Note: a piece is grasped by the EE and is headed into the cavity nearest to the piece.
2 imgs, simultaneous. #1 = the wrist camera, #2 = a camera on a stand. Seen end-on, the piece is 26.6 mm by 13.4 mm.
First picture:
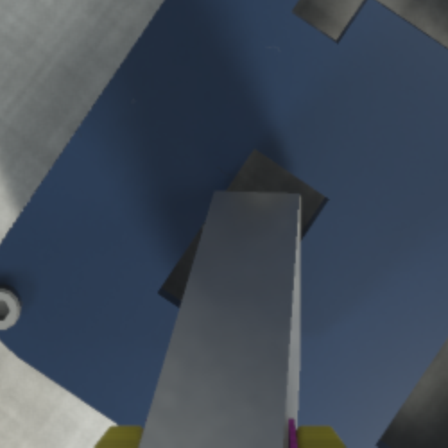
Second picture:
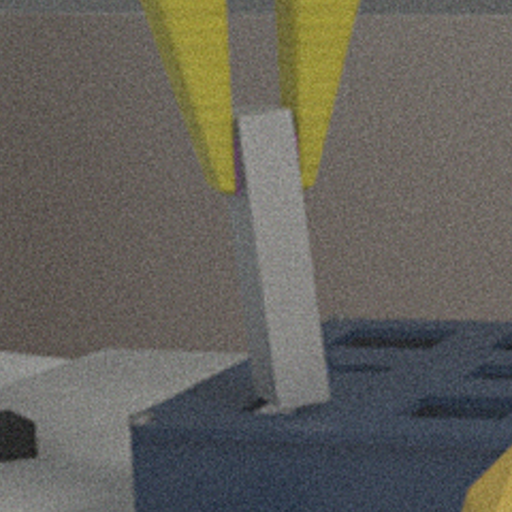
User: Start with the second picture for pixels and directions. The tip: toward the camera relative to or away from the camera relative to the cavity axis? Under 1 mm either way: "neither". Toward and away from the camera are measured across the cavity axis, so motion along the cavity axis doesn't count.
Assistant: Toward
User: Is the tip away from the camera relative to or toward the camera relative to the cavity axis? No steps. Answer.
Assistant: Toward
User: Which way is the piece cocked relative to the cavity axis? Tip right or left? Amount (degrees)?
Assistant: Right, 5°
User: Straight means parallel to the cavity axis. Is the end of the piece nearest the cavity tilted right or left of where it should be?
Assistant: right
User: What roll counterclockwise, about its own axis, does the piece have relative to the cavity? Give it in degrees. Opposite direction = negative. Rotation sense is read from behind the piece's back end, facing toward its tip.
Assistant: 34
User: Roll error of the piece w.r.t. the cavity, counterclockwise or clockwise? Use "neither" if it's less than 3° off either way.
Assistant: Counterclockwise
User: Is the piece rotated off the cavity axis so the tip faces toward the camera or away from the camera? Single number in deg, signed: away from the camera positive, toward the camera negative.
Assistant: 0
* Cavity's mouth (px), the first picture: (243, 246)
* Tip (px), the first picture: (257, 276)
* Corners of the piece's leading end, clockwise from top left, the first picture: (214, 190), (299, 192), (300, 364), (214, 360)
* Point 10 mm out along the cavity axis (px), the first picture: (243, 273)
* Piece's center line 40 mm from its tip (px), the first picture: (236, 418)
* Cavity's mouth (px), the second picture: (280, 402)
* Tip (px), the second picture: (292, 397)
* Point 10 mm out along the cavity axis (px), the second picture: (278, 364)
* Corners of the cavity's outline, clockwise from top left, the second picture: (235, 411), (272, 391), (323, 392), (288, 413)
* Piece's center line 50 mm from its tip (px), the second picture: (265, 204)
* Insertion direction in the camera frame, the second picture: [0.02, 0.96, 0.28]
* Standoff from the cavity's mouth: 1.8 mm
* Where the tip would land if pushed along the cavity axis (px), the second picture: (292, 404)
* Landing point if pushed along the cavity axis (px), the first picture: (256, 271)
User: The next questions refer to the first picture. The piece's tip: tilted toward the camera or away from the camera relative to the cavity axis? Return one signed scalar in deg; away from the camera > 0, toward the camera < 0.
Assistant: 1
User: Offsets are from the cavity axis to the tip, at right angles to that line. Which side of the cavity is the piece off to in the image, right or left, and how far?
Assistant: Right, 2.0 mm
